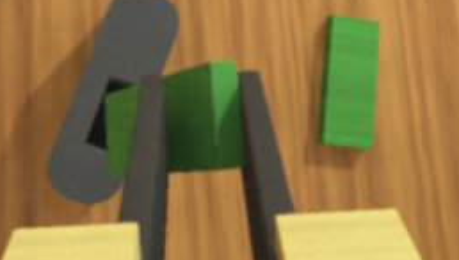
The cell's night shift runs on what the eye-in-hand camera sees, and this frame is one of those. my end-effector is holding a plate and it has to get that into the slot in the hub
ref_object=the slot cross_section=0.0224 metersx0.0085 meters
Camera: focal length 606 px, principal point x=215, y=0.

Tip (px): x=118, y=134
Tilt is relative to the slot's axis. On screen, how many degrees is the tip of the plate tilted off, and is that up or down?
6°, down
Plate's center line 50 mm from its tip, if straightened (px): x=139, y=145
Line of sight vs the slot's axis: 4°
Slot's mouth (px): x=109, y=114
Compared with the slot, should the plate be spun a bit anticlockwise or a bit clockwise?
clockwise
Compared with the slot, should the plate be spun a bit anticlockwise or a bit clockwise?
clockwise
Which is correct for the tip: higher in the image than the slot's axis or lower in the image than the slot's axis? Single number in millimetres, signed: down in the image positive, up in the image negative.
5.1
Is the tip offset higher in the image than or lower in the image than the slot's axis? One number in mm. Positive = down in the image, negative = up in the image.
5.1
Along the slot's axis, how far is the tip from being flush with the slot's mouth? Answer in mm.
Hard to tell when looking along the axis: about 32 to 53 mm. A side view would help.
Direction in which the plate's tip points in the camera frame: [-0.55, 0.26, 0.80]
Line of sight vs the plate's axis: 25°
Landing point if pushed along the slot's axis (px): x=109, y=130
